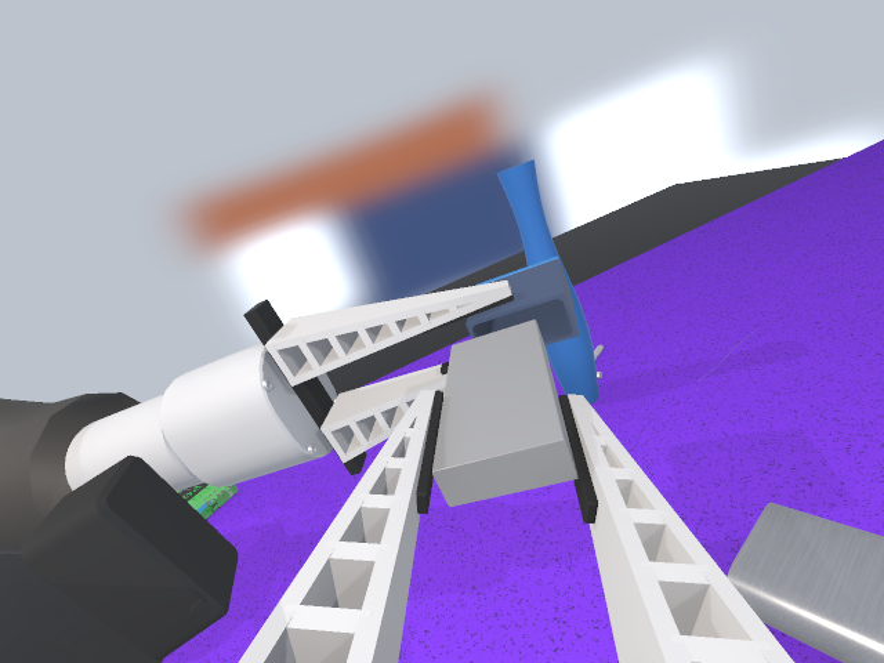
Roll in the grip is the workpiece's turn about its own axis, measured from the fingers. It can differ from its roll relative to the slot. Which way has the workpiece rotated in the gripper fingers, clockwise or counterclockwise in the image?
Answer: Counterclockwise
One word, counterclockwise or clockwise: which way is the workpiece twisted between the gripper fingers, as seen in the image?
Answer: counterclockwise
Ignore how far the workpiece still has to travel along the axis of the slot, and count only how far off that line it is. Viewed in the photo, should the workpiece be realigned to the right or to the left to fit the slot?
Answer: Right
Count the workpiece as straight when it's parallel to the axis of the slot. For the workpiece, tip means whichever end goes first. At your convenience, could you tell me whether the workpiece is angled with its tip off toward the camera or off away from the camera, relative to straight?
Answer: Away
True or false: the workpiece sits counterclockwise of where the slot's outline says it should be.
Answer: False.
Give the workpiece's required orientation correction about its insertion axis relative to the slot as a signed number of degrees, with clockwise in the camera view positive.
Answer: -2°
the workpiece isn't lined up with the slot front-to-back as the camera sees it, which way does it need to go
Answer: forward, toward the camera
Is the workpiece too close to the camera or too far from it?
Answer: Too far
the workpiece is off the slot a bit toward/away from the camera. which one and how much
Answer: away, 2.0 mm
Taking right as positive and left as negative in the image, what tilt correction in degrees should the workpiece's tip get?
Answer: 5°
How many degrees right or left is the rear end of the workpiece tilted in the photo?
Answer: 5° right.
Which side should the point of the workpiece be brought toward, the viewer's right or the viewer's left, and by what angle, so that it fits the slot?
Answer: The viewer's right, 5°
